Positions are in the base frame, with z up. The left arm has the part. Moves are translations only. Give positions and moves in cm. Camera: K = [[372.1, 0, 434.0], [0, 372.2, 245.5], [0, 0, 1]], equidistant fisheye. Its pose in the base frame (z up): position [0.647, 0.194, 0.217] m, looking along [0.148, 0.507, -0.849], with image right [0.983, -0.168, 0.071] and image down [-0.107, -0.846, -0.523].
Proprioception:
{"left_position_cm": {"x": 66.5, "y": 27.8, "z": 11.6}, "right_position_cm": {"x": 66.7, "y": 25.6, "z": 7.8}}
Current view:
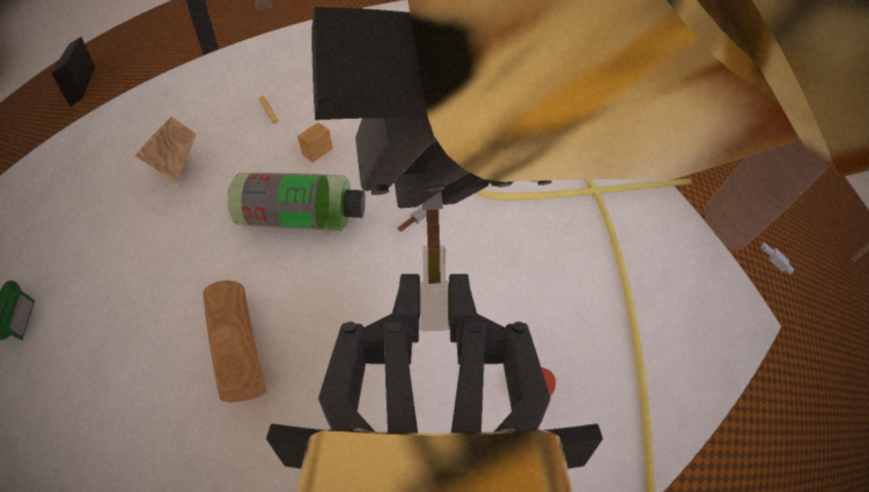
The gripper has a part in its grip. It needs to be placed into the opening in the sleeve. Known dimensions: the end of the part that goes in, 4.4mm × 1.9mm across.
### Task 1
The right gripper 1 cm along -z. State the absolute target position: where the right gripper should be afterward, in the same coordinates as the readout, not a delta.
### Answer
{"x": 66.7, "y": 25.6, "z": 6.8}
